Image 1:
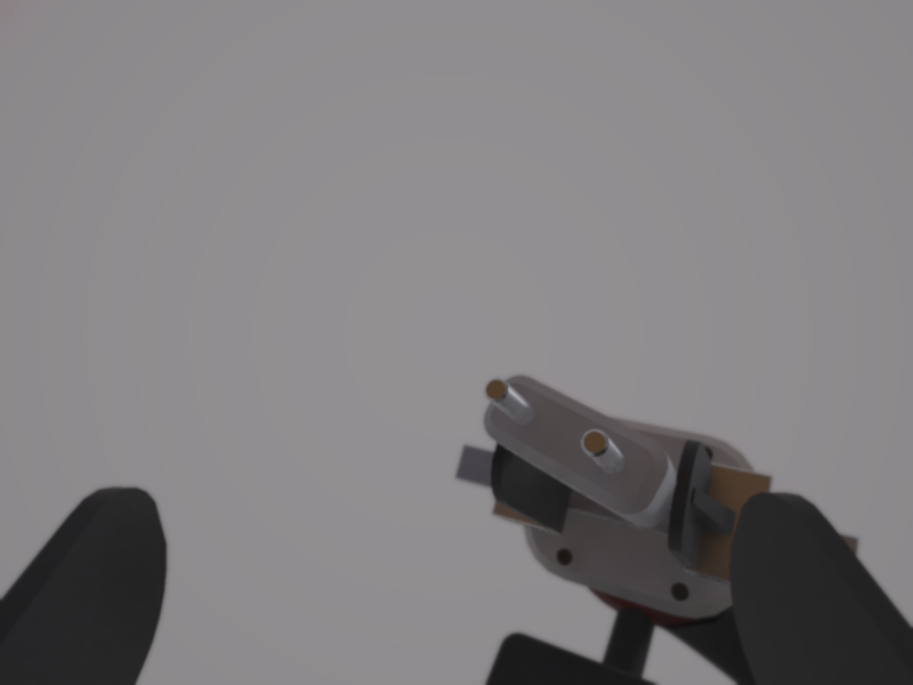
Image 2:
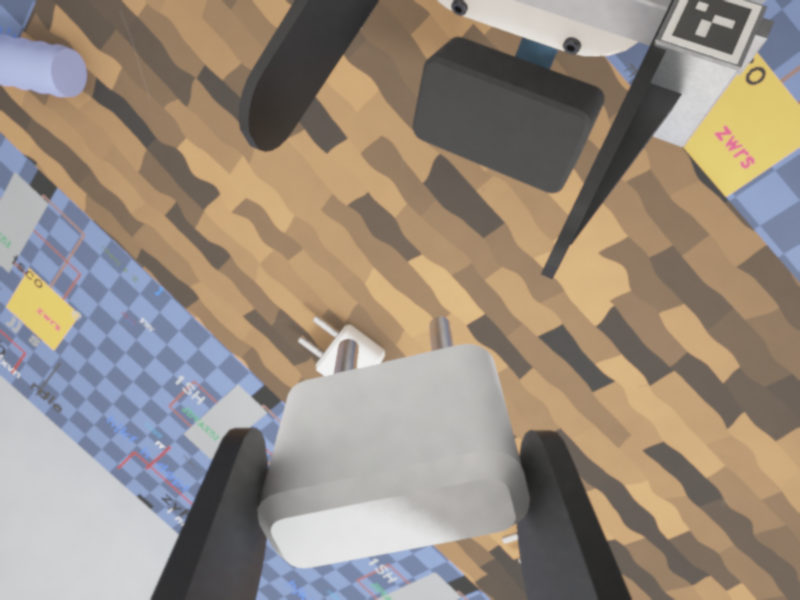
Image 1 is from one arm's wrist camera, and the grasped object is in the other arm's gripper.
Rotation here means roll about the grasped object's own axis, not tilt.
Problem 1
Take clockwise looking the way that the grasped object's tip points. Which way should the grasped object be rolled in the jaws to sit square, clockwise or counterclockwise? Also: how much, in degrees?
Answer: Clockwise, 16°
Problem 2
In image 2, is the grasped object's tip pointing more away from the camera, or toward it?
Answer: Away
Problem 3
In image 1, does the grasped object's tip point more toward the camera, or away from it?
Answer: Toward
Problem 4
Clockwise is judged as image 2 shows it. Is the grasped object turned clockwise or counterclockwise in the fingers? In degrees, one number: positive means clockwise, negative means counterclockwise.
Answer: -16
